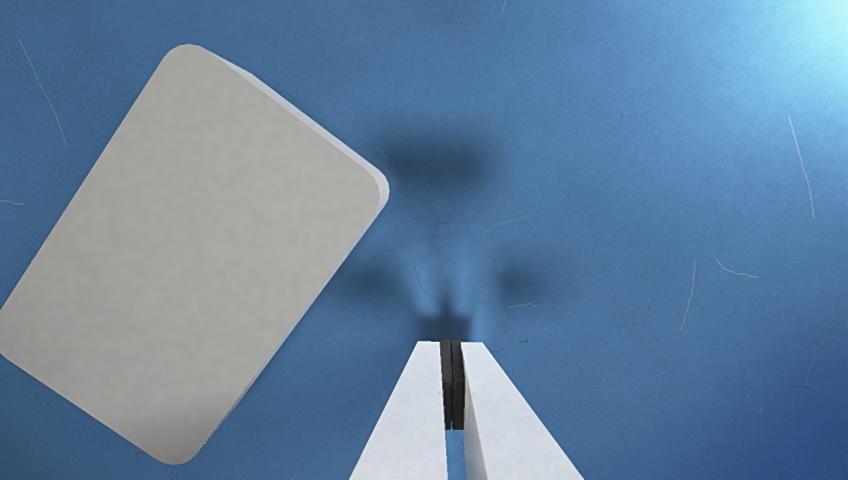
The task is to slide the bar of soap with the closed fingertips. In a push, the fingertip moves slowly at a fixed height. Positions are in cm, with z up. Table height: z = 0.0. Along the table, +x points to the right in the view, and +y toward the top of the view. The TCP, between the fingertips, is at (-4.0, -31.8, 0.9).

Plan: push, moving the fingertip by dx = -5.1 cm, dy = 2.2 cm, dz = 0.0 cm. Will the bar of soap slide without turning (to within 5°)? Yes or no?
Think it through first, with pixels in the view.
The push goes from (449, 361) to (238, 272).
In the view, it goes mostly left.
The center of mass is at (205, 257). Projected to the push's height, it's at (210, 255).
The push's line passes through the center of mass.
Pushing left, through the center of mass, slides it with almost no turn.
Answer: Yes
